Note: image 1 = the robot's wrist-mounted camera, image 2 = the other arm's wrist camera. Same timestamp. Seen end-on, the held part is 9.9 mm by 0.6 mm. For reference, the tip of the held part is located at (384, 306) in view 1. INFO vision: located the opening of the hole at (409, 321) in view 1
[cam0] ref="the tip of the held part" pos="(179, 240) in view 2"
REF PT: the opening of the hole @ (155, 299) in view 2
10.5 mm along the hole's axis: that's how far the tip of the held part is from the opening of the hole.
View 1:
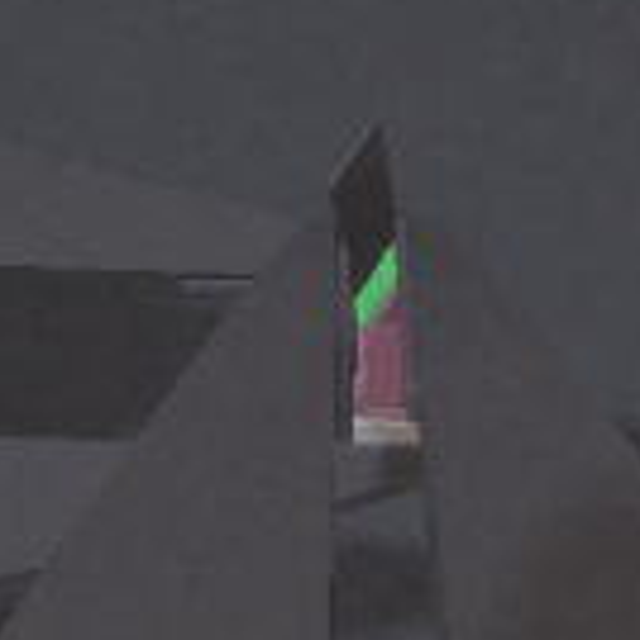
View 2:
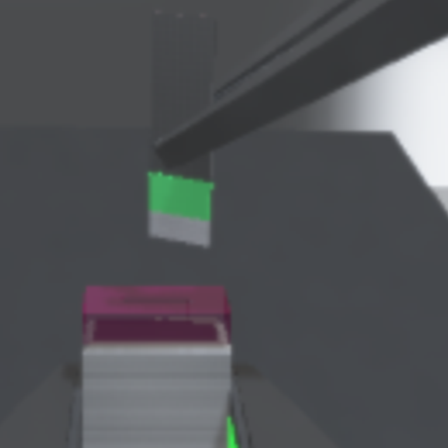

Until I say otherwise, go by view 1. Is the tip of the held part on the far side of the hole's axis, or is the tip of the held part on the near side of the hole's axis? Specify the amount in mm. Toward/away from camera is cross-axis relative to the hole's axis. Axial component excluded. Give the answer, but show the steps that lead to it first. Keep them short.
View 1: leading end at (384, 306), hole at (409, 321)
View 2: leading end at (179, 240), hole at (155, 299)
Let g be the gap along the axis, d the offset away from view 1's camera, and s the offset to the right in view 1
s ≈ -3.2 mm
In view 1 it looks 1.6 mm out along the axis: 0.46 g + 0.89 d + 0.02 s = 1.6
In view 2 it looks 9.0 mm out along the axis: 0.95 g + 0.31 s = 9.0
Solving: g = 10.5 mm, d = -3.6 mm
So: Near side, 3.6 mm
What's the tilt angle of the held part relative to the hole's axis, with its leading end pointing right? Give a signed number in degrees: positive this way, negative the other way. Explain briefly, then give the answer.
Leading end at (384, 306)
30 mm back along its center line: (358, 173)
If it were straight, that would be at (388, 172)
The difference has a component of 29.7 px left
At about 9.3 px/mm, that's 29.7 / 9.3 = 3.2 mm
Its tail end leans asin(3.2 / 30) = 6° that way, so its leading end points right
So: 6
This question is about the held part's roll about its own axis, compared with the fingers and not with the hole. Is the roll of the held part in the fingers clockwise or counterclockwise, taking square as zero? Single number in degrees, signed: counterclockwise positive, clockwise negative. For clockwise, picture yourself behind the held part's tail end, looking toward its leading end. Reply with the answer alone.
-32
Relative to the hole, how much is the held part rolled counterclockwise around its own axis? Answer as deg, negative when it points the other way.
-29
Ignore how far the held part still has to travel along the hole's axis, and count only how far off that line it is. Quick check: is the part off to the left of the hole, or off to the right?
It's off to the left.
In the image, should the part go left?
No
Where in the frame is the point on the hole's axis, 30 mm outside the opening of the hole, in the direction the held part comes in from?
(416, 198)
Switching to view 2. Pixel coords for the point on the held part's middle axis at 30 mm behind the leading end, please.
(182, 44)
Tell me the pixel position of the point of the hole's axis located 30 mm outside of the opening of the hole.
(156, 110)
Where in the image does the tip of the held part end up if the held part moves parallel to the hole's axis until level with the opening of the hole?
(178, 305)
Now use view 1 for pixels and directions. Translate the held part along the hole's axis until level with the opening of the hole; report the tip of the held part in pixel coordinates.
(383, 345)
